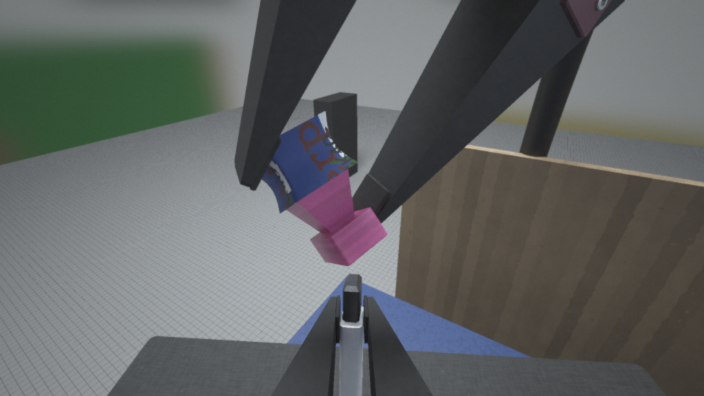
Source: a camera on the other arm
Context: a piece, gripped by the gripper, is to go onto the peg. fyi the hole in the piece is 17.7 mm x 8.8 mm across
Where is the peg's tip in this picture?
x=352, y=279
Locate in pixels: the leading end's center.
x=354, y=249
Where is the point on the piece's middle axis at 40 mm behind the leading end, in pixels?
x=291, y=155
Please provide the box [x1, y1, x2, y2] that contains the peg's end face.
[345, 273, 359, 286]
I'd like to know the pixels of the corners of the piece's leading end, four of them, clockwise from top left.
x=324, y=262, x=358, y=236, x=389, y=233, x=348, y=267
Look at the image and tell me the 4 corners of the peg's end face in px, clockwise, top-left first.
x=348, y=273, x=359, y=273, x=357, y=286, x=345, y=286
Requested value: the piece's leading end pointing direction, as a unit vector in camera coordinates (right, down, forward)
[0.55, 0.83, 0.08]
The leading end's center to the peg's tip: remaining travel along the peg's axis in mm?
30 mm
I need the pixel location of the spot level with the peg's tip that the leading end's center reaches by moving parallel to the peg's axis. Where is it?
x=353, y=324
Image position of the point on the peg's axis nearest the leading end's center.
x=353, y=222
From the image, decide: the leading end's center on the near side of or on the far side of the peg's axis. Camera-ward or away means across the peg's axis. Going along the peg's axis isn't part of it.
Near side
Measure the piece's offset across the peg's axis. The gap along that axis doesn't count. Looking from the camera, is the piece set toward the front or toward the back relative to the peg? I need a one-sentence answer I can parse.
It is set toward the front.
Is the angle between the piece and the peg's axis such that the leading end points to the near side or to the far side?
Near side
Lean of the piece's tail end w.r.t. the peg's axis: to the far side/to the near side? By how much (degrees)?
Far side, 4°
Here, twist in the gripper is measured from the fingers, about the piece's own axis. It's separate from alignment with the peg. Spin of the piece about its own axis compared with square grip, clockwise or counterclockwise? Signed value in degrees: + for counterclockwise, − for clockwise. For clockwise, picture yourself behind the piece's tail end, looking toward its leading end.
-27
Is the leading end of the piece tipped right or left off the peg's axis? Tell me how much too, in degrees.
Right, 34°
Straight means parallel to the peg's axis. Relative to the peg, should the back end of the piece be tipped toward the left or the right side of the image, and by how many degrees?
Toward the right side, 34 degrees
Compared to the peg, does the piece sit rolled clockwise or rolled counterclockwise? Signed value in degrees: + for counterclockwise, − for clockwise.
32
